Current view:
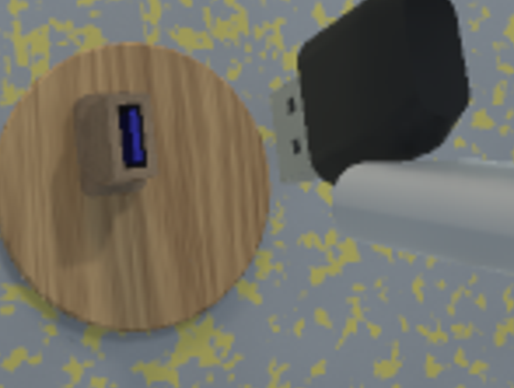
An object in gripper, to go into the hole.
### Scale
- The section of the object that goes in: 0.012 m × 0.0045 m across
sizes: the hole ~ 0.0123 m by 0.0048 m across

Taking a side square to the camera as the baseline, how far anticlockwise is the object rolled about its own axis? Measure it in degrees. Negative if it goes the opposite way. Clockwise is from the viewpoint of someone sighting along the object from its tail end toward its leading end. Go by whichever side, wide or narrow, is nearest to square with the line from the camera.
-26.8
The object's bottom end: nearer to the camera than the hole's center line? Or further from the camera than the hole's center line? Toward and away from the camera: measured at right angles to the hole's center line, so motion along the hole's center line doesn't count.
nearer
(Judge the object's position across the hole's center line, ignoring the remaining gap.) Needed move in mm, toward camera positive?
-5 mm
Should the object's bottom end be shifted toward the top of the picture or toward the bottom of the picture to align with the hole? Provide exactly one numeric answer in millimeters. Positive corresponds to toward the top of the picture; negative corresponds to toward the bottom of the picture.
7
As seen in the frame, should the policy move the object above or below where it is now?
Above
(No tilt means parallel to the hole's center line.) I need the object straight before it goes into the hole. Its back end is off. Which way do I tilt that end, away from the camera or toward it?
Toward the camera.
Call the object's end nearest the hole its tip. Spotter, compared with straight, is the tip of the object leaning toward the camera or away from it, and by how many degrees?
Toward the camera, 5.5°
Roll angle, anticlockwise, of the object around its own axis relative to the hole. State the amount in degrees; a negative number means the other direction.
-4.3
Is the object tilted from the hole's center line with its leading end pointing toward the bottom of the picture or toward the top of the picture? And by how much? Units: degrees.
down, 8.1°
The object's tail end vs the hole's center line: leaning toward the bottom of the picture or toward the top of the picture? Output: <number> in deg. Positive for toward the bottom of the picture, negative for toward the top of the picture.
-8.1
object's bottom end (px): (289, 138)
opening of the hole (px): (132, 135)
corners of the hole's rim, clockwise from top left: (117, 104), (141, 102), (147, 167), (123, 169)
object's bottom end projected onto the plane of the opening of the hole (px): (118, 181)
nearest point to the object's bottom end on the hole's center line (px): (306, 73)
